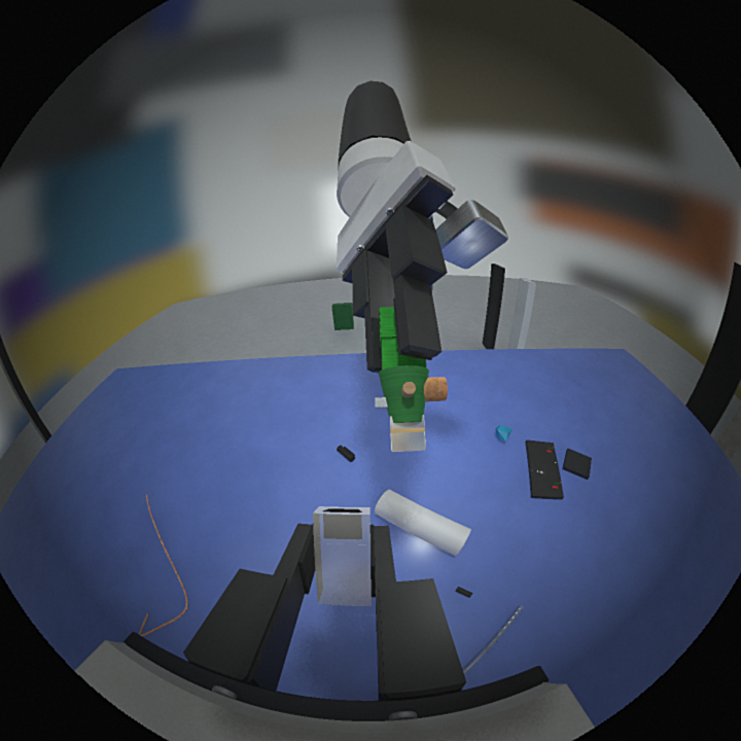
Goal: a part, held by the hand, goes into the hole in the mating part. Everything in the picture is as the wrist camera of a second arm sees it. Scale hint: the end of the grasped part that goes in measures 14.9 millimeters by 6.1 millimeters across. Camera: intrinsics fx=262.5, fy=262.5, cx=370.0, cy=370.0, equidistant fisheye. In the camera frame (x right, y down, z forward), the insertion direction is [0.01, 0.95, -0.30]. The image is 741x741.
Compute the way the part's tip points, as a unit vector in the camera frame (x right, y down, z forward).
[0.02, 0.95, -0.31]
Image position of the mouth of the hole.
(342, 510)
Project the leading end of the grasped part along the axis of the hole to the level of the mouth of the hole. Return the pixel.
(409, 509)
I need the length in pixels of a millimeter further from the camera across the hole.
0.6
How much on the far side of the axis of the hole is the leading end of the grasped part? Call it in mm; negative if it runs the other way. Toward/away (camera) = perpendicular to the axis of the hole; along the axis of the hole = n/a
1
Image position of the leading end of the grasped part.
(407, 451)
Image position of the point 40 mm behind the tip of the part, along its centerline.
(403, 362)
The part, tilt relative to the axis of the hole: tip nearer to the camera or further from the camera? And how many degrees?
0°
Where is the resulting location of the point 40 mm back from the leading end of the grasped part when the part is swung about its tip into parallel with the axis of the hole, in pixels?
(404, 362)
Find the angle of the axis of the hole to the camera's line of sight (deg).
77°
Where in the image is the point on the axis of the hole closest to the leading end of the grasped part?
(342, 452)
